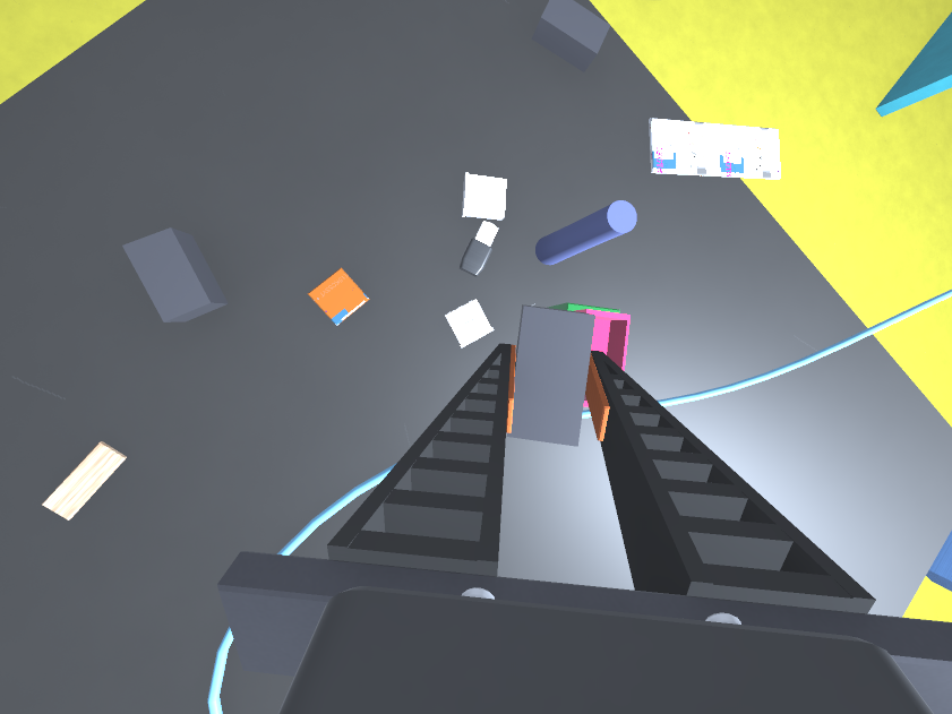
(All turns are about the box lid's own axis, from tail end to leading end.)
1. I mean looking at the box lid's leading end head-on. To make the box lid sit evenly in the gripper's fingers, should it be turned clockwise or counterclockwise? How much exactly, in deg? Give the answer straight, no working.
Clockwise, 3 degrees
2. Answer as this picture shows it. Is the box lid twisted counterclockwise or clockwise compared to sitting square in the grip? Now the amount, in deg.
Clockwise, 3 degrees
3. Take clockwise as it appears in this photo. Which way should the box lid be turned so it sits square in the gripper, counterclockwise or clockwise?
Counterclockwise
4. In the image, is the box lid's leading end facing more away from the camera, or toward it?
Away
